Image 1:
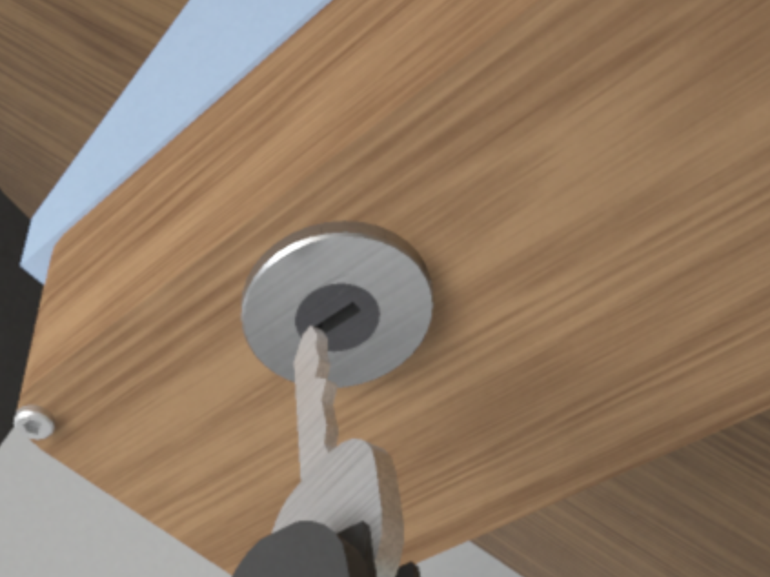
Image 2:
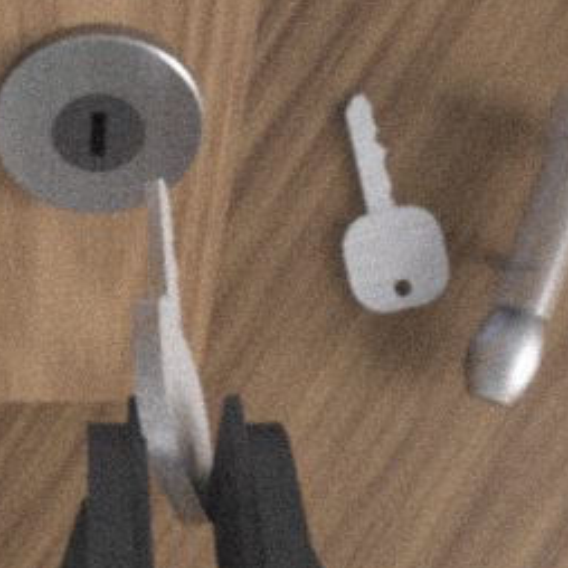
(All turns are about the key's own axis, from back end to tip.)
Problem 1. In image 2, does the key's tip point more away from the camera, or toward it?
away

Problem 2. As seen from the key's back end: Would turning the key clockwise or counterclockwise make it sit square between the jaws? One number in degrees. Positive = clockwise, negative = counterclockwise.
19

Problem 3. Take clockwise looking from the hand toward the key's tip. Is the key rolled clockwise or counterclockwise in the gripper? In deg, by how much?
19 deg counterclockwise

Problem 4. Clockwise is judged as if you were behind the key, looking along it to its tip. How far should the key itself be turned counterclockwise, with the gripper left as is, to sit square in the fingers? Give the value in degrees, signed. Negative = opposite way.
-19
